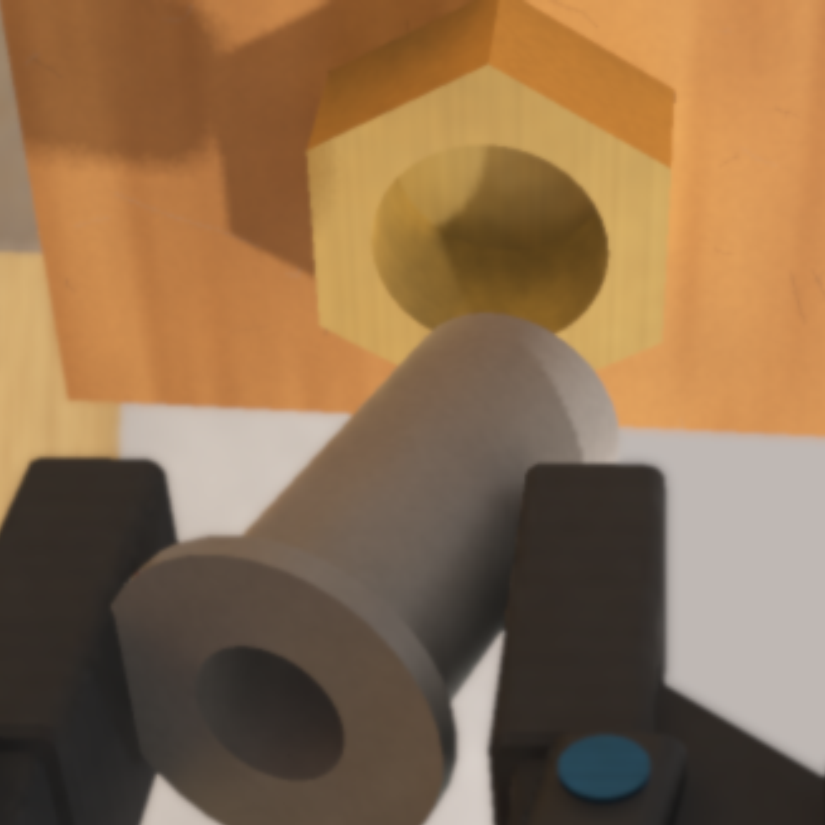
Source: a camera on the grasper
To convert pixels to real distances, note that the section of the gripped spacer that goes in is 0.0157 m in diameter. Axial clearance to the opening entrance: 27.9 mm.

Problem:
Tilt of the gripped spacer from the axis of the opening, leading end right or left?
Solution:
Right
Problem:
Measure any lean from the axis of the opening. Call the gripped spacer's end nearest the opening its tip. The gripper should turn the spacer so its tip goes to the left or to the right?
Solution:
So the tip goes to the left.
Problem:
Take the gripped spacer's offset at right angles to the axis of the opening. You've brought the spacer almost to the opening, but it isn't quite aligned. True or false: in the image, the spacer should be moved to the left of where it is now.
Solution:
True
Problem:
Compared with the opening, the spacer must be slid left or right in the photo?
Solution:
Left
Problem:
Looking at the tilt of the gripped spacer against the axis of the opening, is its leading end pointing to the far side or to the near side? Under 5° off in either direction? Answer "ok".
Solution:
ok
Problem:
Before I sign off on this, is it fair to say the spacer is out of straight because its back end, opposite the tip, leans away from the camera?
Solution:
No
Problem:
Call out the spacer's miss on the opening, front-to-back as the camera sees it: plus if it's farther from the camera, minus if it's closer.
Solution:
-5.1 mm
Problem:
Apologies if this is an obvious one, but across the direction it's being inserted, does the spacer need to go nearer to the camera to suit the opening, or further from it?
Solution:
further
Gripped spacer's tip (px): [511, 418]
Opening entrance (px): [490, 249]
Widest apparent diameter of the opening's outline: 239 px
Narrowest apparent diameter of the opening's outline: 200 px
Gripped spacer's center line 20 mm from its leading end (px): [378, 580]
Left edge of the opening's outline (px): [371, 232]
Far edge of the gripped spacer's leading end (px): [496, 509]
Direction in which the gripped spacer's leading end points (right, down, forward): [0.35, -0.56, 0.76]
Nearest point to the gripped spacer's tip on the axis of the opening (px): [457, 470]
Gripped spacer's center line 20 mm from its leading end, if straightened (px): [486, 617]
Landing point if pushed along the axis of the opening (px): [537, 199]
